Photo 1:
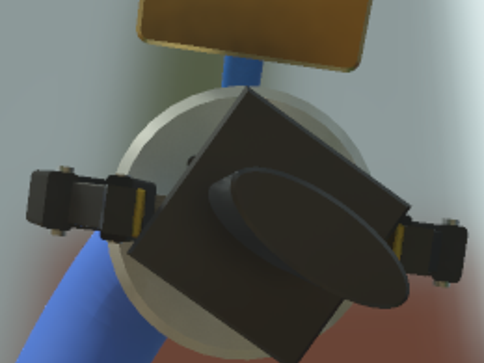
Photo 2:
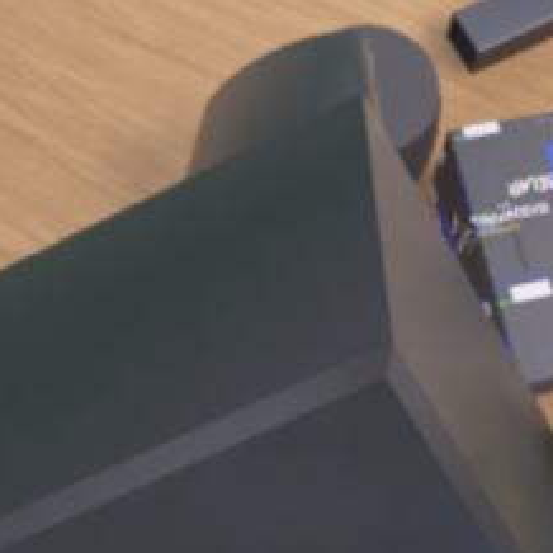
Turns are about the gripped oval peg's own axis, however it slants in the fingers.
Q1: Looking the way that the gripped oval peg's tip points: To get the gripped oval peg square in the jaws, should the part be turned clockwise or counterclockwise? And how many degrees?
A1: clockwise, 28 deg

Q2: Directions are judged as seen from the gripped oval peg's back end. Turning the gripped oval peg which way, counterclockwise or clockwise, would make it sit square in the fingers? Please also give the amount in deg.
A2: clockwise, 28 deg

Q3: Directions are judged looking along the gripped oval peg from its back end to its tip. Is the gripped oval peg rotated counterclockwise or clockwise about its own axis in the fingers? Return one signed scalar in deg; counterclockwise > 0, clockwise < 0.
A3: 28

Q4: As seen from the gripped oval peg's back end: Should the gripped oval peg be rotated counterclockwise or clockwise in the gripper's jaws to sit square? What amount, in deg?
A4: clockwise, 28 deg
